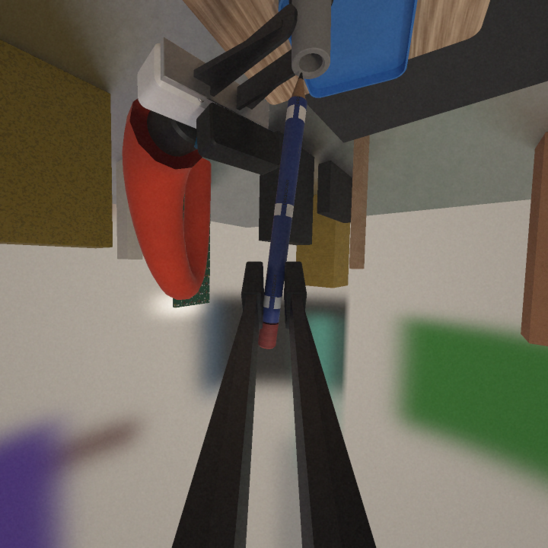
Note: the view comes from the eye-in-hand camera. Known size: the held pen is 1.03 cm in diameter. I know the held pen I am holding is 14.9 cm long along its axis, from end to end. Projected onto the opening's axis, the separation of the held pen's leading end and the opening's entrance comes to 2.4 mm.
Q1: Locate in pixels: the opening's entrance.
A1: [310, 65]
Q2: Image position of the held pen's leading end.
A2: [301, 73]
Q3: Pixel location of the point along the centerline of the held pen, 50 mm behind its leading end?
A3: [289, 169]
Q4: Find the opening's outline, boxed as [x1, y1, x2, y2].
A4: [298, 55, 322, 74]
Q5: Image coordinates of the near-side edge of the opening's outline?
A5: [311, 55]
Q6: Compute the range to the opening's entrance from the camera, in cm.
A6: 16.6 cm
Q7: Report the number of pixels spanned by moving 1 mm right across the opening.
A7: 1.9
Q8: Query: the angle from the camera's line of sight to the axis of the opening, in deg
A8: 53°
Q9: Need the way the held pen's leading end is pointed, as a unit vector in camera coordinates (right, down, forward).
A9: [0.13, -0.99, -0.06]
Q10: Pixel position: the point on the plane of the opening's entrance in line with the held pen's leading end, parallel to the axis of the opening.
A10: [301, 68]
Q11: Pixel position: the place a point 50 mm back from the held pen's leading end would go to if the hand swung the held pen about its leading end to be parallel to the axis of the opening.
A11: [300, 170]
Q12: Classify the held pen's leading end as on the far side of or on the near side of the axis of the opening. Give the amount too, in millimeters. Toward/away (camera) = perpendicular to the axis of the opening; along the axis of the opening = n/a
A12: far side, 1 mm
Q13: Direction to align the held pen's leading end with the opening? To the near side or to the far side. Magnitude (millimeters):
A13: near side, 1 mm
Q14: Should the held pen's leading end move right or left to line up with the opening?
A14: right
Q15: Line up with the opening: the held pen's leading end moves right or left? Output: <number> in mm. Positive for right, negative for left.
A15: 5
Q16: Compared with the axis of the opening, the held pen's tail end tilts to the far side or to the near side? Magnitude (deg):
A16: near side, 1°
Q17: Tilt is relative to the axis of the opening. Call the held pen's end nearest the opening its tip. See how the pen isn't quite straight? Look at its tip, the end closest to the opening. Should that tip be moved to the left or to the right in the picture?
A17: Left
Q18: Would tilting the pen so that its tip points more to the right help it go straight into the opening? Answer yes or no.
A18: no
